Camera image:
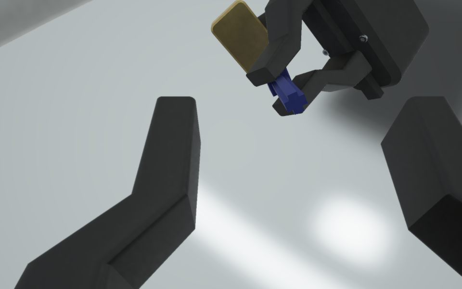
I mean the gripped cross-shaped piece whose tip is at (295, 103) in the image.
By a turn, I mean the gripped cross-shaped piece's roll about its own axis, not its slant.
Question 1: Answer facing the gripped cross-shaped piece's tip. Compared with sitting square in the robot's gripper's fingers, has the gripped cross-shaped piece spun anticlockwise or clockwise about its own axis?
clockwise

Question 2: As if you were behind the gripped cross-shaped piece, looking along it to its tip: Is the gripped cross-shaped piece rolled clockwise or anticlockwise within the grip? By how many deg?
anticlockwise, 16 deg

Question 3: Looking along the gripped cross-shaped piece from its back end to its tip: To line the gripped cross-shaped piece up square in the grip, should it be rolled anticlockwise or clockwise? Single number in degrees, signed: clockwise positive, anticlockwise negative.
16

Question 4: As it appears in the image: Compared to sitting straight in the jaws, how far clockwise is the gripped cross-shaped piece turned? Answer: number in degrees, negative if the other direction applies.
16
